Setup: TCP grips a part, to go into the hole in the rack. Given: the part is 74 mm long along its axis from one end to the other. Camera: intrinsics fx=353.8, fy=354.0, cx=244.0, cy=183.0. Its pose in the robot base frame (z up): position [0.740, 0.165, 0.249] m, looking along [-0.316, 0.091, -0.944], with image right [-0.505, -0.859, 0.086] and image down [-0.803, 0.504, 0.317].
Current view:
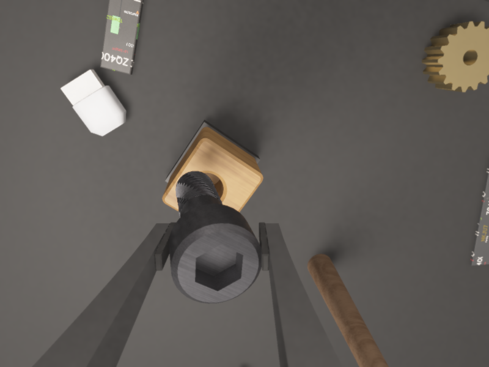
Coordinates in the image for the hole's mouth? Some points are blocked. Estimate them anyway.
(206, 190)
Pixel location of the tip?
(194, 188)
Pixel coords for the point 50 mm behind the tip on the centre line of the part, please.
(208, 234)
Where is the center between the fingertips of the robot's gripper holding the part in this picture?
(217, 228)
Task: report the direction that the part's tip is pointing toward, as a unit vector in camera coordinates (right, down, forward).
[-0.24, -0.35, 0.91]
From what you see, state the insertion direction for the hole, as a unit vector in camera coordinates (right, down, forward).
[-0.09, -0.32, 0.94]
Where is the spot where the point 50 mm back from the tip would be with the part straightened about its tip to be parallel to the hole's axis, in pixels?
(188, 231)
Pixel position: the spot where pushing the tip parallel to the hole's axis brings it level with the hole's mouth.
(196, 171)
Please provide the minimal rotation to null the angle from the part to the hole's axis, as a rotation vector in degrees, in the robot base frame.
[-6, 6, 0]
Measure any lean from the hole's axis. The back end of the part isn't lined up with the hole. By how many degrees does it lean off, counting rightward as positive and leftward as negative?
+9°
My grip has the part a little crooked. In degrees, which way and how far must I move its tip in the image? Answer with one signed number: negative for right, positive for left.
-9°
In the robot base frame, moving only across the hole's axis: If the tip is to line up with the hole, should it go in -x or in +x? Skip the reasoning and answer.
-x
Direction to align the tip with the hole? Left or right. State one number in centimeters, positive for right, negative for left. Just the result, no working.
+0.67
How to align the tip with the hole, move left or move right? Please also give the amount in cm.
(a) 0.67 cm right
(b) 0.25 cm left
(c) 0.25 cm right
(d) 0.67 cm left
a
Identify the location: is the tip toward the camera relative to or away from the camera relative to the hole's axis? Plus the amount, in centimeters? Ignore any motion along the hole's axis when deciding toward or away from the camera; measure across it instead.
toward, 1.11 cm
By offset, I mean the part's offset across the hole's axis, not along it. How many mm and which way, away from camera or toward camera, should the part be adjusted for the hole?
11.1 mm away from the camera.
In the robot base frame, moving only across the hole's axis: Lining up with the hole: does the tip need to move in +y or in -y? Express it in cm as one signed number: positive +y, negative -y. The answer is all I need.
+0.15
